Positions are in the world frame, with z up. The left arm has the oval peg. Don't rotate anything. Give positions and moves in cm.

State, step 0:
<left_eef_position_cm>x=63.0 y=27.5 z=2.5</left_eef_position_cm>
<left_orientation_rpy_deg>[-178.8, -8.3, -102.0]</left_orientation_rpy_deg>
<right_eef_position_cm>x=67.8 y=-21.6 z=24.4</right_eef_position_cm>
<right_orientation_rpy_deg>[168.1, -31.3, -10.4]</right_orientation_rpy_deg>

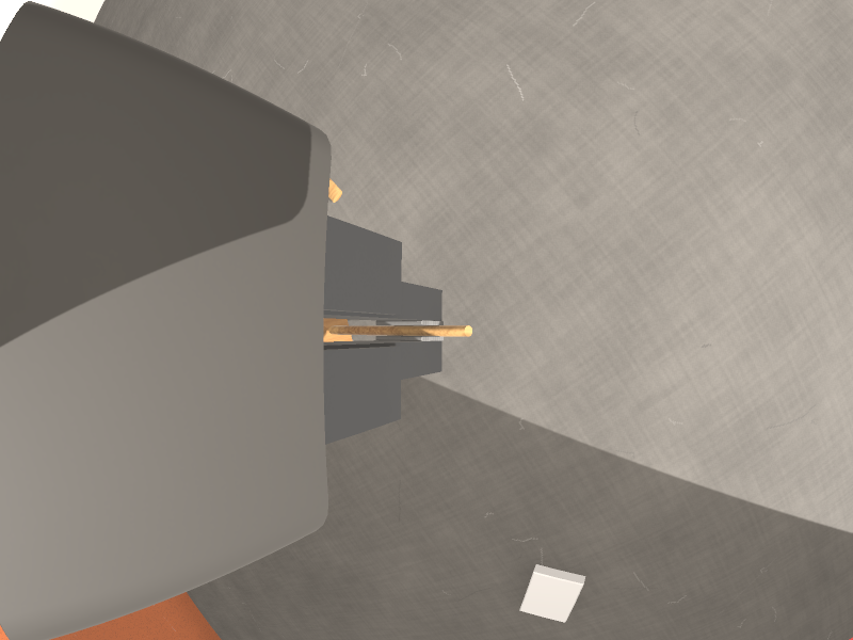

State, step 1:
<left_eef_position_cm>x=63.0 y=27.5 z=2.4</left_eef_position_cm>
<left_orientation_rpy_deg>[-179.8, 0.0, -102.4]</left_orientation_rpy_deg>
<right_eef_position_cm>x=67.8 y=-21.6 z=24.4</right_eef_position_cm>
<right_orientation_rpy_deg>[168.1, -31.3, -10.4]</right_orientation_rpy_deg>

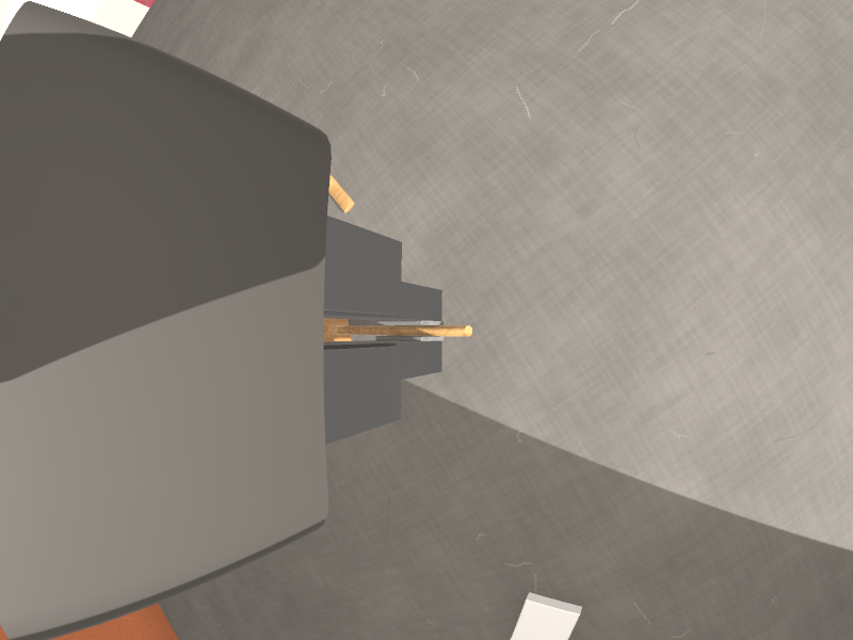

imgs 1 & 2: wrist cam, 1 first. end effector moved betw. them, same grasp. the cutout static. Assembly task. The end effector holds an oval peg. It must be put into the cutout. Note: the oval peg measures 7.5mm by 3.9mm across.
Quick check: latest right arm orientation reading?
[168.1, -31.3, -10.4]
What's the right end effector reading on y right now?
-21.6
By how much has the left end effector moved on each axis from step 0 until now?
x=0.0 y=0.0 z=-0.1
